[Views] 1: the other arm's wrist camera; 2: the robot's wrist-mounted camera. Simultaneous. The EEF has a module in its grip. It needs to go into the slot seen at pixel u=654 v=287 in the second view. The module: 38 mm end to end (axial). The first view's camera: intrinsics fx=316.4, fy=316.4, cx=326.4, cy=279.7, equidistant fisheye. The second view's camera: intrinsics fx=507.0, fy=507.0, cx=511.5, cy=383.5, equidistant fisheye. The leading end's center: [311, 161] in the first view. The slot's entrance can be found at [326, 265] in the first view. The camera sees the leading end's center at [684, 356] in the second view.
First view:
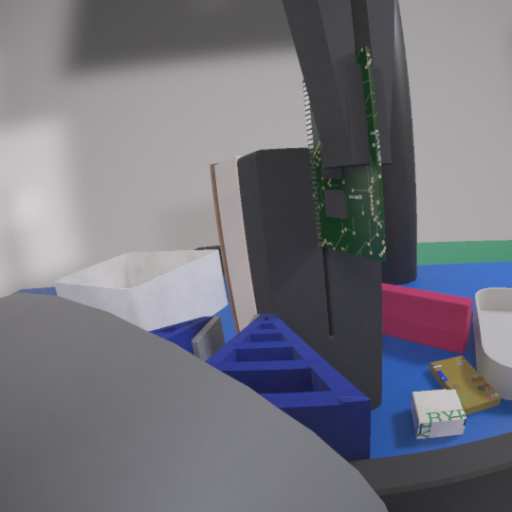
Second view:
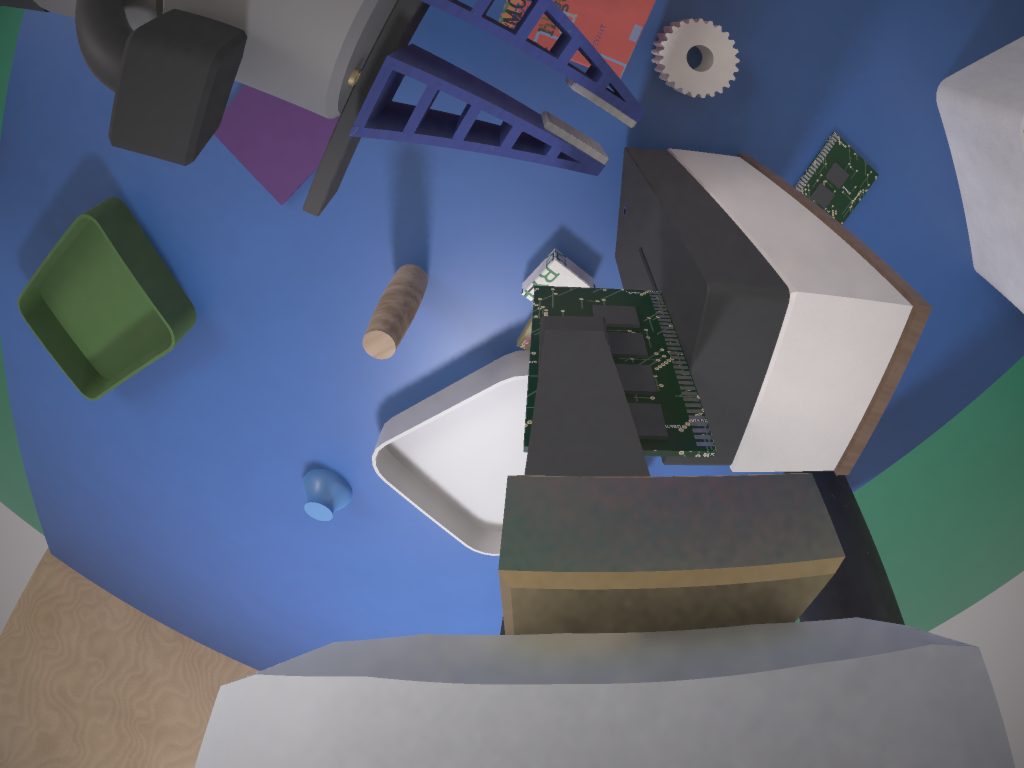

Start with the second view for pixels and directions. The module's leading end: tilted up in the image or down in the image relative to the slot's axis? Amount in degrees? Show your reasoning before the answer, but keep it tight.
Leading end at [684, 356]
30 mm back along its center line: [564, 352]
If it were straight, that would be at [564, 352]
The difference has a component of 0.0 px down in the image
At about 4.1 px/mm, that's 0.0 / 4.1 = 0.0 mm
Its tail end leans asin(0.0 / 30) = 0° that way
Answer: 0 degrees

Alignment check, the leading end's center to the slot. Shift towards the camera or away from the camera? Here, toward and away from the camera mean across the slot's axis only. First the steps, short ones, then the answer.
The second view: leading end at [684, 356], slot at [654, 287]
The first view: leading end at [311, 161], slot at [326, 265]
Let g be the gap along the axis, d the offset away from the second view's camera, and s the offset downward in the second view
s ≈ 19.0 mm
In the second view it looks -8.4 mm out along the axis: 0.98 g + 0.21 d - 0.01 s = -8.4
In the first view it looks -18.6 mm out along the axis: 0.58 g + 0.69 d + 0.43 s = -18.6
Solving: g = -0.1 mm, d = -38.7 mm
Answer: Away

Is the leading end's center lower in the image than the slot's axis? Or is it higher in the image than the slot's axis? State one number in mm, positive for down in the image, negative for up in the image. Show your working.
Leading end at [684, 356], slot at [654, 287]
Gap along the axis ≈ 0.2 mm
Pushed straight in, it lands at [684, 356]
Its miss has a component of 66.8 px down in the image
Scale that way ≈ 3.51 px/mm
Offset = 66.8 / 3.51 = 19.0 mm
Answer: 19.0

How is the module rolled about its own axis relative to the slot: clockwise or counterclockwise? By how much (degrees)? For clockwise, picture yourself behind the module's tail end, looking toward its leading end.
Counterclockwise, 1 degree

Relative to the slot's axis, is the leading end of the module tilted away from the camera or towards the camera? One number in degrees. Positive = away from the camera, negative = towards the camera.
0

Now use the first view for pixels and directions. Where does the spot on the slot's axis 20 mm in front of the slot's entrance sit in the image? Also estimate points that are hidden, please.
[356, 275]

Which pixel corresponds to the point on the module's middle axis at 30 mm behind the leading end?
[360, 154]

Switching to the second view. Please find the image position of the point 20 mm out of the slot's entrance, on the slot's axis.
[593, 284]

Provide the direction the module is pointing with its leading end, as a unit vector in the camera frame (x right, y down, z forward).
[1.00, 0.04, -0.06]

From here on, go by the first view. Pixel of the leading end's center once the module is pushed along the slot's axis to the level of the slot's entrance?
[311, 161]

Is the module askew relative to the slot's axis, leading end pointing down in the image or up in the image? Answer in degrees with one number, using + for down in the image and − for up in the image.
0
